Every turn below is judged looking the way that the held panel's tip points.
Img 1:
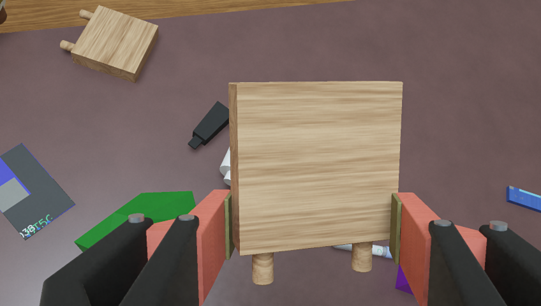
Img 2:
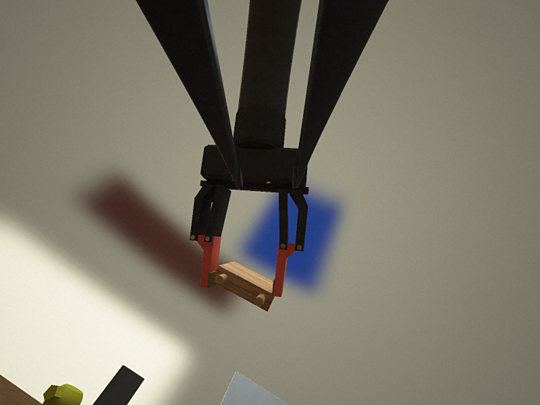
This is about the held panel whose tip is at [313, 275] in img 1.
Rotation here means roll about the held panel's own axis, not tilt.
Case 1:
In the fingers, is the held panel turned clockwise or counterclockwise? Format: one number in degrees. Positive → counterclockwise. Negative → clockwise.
20

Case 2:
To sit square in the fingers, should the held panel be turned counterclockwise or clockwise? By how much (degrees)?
clockwise, 20°
